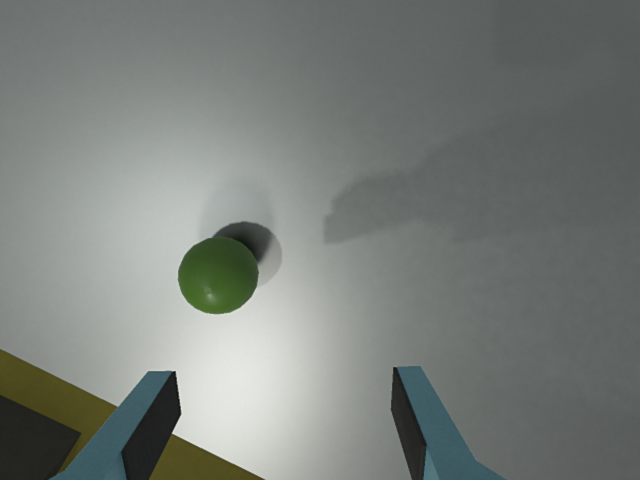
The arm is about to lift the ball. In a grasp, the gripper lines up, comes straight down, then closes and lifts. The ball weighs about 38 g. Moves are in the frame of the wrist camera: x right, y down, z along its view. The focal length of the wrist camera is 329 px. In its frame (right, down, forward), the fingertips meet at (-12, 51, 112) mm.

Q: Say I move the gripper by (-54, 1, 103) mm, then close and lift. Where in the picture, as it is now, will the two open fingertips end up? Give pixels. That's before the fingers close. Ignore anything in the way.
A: (163, 320) and (274, 318)

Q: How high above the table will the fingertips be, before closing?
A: 30 mm

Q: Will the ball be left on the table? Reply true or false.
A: true

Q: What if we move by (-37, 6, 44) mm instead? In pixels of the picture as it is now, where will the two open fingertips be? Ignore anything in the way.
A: (139, 361) and (292, 359)

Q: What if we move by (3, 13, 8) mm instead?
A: (195, 418) and (394, 414)

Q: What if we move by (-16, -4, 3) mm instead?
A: (135, 378) and (343, 374)

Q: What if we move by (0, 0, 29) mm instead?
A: (208, 360) and (376, 357)

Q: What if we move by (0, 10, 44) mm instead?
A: (218, 371) and (371, 368)

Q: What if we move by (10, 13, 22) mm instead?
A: (227, 400) and (404, 396)
